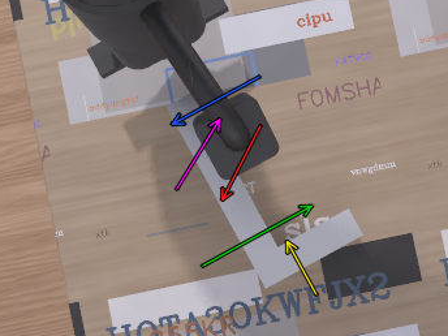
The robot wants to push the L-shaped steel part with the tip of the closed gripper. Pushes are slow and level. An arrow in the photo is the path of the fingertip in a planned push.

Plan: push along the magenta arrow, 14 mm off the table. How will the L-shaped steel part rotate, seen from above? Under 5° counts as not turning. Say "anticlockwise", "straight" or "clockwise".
clockwise

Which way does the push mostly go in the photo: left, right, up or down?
up

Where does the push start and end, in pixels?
From (176, 188) to (219, 119)
